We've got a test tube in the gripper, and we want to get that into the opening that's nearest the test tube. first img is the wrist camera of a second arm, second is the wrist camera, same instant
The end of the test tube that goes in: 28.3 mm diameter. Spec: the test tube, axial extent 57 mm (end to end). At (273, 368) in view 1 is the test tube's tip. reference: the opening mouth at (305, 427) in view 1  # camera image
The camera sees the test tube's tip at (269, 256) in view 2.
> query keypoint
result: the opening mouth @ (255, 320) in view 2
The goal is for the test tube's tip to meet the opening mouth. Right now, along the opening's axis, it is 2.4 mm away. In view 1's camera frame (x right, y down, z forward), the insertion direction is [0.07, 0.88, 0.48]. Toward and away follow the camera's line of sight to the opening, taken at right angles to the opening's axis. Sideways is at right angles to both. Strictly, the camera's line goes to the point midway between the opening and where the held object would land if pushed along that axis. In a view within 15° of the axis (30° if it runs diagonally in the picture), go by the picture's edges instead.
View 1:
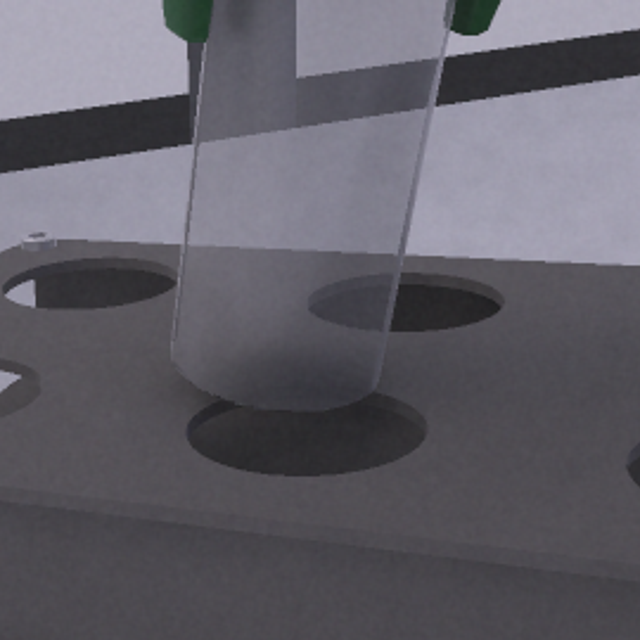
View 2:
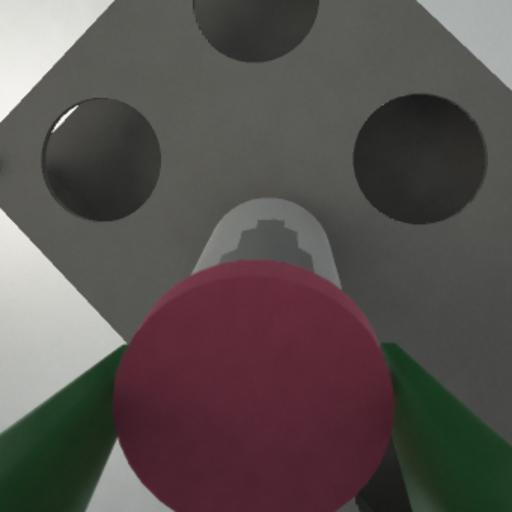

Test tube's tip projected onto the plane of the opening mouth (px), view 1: (273, 385)
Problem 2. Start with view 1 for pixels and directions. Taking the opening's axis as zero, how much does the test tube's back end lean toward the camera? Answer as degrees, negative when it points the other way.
5
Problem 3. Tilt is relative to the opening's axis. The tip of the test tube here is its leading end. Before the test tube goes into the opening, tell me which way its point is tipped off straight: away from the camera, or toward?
Away
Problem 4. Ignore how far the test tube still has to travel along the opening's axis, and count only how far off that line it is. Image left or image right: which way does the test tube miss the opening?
Image left
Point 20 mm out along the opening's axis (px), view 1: (305, 271)
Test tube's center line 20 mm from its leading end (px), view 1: (295, 225)
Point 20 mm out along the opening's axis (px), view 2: (240, 351)
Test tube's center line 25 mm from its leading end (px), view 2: (264, 301)
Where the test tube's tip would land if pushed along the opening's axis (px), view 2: (270, 255)
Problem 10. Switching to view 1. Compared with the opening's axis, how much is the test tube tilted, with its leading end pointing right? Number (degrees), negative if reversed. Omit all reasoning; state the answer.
-9
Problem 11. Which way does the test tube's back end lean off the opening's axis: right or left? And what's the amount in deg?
9° right
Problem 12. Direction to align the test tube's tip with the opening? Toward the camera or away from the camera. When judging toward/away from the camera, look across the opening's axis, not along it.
Toward
